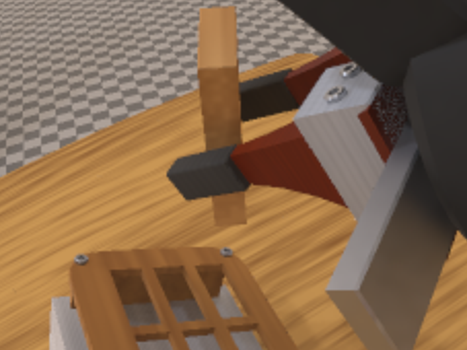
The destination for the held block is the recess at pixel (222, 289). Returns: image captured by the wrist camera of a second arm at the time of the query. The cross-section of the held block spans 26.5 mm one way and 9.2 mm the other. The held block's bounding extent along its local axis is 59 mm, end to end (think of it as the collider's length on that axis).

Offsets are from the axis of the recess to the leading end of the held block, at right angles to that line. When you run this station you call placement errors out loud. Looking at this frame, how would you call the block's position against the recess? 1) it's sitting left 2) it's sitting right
1

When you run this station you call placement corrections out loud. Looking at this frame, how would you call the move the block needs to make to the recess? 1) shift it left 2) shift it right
2

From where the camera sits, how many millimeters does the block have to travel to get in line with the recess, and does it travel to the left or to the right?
6 mm, to the right

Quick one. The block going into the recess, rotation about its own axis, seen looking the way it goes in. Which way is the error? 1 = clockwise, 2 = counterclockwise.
1

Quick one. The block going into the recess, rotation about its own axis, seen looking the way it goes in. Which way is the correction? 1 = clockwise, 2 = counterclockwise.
2

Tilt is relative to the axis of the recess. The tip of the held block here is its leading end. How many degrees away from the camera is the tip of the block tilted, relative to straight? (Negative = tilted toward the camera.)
22°

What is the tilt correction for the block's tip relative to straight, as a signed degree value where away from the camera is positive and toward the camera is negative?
-22°

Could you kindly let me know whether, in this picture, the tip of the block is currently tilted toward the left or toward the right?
The tip is tilted toward the right.

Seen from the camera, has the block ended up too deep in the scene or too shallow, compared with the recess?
Too shallow

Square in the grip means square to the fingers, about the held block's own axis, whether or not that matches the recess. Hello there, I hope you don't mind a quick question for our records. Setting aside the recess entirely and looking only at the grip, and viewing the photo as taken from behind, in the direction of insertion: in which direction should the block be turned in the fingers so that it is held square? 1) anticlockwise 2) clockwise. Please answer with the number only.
2

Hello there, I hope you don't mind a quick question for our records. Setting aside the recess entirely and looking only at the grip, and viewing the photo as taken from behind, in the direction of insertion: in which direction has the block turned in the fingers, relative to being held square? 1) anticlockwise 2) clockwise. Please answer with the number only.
1

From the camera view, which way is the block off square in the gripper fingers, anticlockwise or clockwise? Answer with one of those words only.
anticlockwise
